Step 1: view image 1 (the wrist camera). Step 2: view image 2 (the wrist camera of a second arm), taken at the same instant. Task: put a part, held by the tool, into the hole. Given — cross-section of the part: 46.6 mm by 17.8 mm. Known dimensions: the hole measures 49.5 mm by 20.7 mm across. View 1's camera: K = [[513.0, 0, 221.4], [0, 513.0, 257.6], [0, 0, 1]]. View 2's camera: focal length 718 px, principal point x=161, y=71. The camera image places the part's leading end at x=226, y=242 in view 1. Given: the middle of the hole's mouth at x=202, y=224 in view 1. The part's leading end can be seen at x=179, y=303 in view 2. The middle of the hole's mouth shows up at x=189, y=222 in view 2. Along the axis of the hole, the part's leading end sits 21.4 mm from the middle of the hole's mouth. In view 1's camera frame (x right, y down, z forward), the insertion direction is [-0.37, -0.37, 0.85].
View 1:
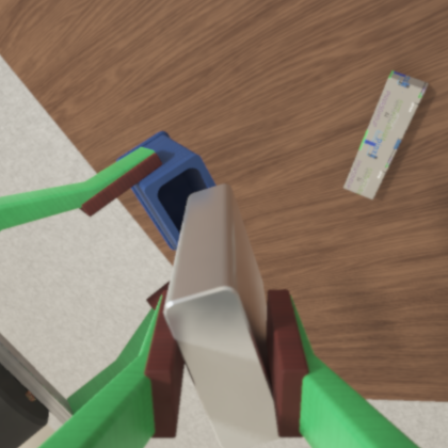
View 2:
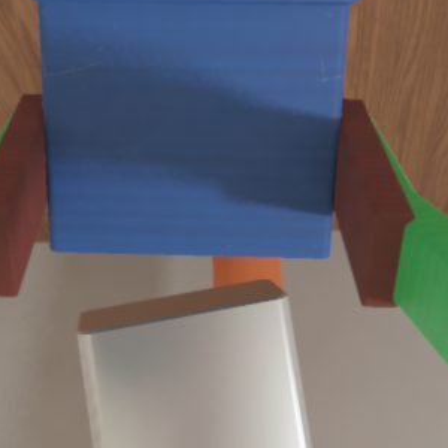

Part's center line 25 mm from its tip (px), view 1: x=226, y=269
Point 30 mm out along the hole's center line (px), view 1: x=229, y=249
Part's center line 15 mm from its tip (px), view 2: x=190, y=370
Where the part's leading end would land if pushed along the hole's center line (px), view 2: x=180, y=218
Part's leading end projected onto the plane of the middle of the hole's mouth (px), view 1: x=207, y=225
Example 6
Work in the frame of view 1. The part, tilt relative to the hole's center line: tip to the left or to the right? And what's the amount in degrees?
22° right
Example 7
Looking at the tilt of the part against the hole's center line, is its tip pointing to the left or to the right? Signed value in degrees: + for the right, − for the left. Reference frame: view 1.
22
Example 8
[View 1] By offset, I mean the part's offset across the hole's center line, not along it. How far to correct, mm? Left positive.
2 mm
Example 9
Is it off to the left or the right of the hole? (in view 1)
right
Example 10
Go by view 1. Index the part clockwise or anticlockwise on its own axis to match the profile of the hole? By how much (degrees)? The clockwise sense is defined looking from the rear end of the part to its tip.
10° anticlockwise
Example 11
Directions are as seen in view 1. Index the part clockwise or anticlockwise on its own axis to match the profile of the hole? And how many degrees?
10° anticlockwise
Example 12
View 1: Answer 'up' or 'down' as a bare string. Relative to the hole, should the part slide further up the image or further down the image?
up
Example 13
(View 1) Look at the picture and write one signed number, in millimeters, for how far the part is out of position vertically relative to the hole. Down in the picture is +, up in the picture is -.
+1 mm
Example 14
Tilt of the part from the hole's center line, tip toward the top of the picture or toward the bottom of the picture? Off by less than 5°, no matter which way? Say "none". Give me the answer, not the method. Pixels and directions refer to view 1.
none
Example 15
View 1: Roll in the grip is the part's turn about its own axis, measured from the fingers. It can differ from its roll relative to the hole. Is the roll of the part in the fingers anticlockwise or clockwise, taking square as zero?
Anticlockwise
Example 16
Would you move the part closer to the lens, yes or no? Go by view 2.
Yes
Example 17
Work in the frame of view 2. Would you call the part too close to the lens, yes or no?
No
